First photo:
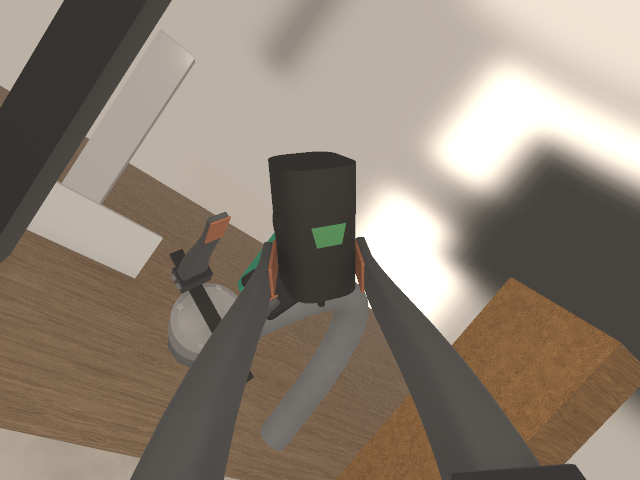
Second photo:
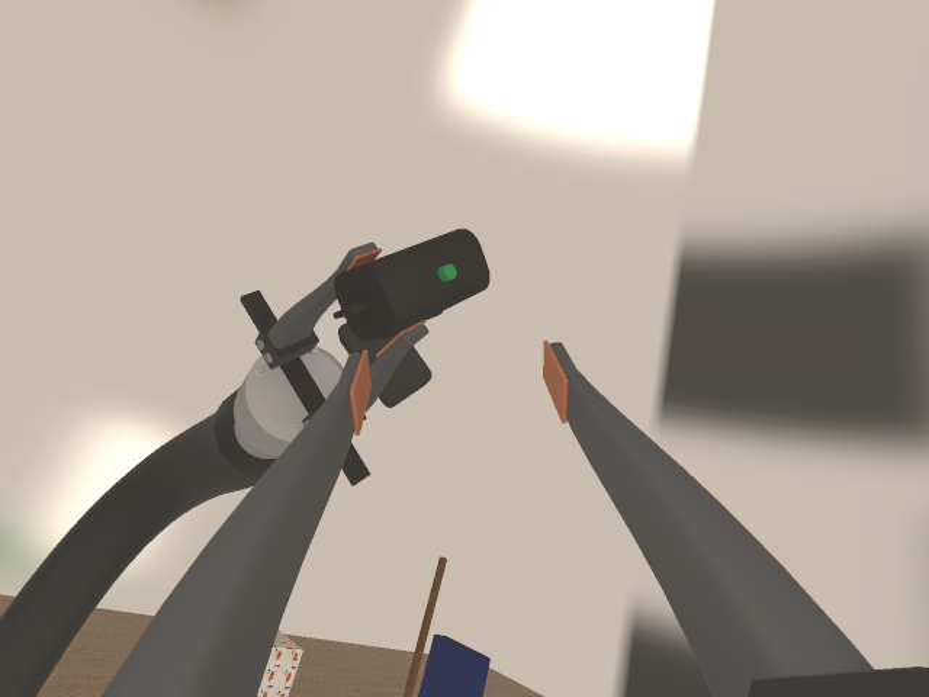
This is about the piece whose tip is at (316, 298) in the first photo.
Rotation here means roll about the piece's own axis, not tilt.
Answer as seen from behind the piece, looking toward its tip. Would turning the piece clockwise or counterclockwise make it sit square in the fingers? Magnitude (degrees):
18 degrees clockwise
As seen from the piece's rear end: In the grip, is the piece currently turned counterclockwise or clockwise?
Counterclockwise
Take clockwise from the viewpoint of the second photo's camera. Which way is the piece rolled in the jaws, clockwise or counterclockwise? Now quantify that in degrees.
18 degrees clockwise
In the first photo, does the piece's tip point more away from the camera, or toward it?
Away
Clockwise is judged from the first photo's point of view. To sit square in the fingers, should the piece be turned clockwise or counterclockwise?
Clockwise
